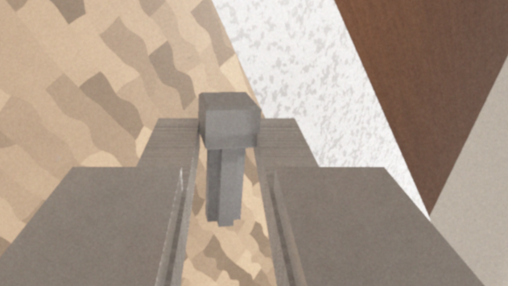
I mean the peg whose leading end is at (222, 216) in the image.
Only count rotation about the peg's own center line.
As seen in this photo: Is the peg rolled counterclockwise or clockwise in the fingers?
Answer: Counterclockwise
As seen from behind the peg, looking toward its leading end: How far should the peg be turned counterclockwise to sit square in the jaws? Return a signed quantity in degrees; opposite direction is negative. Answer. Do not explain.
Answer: -11
